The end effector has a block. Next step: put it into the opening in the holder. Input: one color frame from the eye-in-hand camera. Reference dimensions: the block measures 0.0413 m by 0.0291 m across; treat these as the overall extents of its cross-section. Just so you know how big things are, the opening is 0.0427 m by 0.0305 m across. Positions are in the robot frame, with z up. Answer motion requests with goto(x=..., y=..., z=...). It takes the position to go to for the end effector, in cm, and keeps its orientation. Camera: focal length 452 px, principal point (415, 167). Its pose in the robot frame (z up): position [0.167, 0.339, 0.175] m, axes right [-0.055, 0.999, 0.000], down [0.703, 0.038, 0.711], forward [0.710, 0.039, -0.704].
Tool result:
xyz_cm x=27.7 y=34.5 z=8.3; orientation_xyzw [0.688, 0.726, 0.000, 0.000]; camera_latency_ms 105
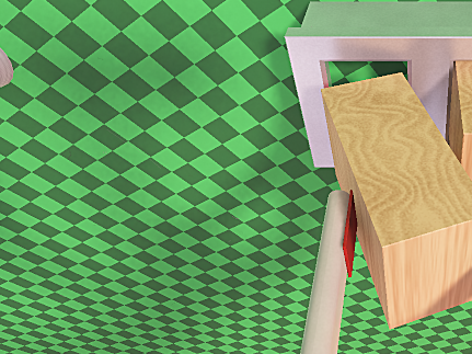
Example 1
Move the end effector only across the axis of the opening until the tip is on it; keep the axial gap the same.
goto(x=27.8, y=34.5, z=8.3)
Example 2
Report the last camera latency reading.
105 ms
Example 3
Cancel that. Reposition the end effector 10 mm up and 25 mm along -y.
goto(x=27.7, y=32.0, z=9.3)
